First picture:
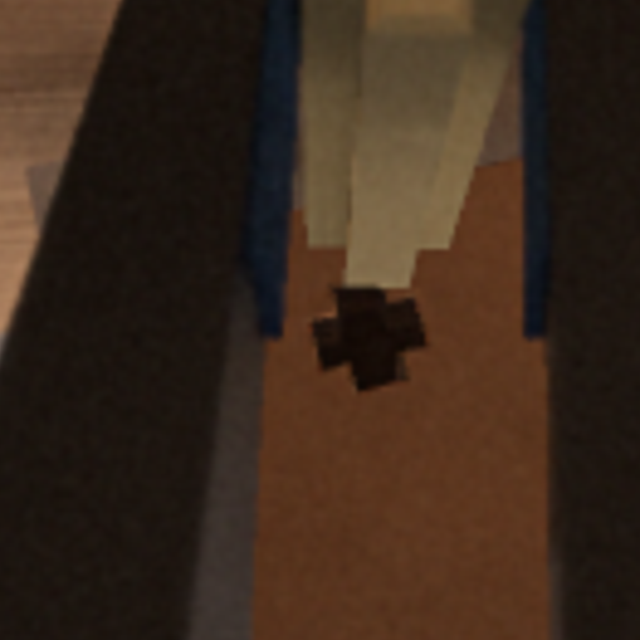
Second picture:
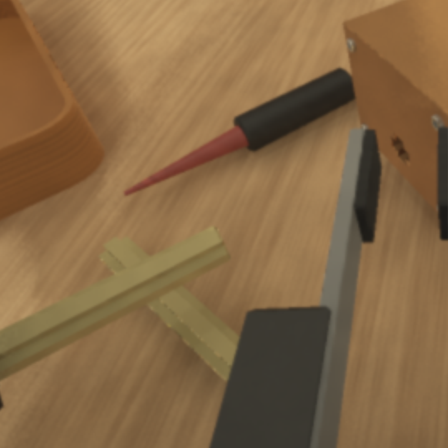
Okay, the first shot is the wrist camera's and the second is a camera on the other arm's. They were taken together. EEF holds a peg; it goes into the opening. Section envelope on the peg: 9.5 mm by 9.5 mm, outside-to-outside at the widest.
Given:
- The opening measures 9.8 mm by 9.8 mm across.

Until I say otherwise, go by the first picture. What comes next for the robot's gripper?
Turn the peg 14.4° anticlockwise, as seen from its back end. Then guide it straight in.
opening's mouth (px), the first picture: (368, 332)
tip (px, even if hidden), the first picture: (377, 218)
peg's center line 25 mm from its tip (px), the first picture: (388, 142)
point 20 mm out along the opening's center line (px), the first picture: (371, 299)
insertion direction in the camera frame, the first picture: [-0.06, 0.27, 0.96]
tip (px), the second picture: (223, 241)
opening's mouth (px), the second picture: (400, 150)
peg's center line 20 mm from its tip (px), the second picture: (144, 282)
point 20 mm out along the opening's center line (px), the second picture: (344, 179)
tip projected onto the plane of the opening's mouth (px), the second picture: (400, 150)
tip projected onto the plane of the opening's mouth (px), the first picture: (369, 332)

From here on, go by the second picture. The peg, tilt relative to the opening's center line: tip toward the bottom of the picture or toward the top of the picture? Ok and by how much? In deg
0.7° down
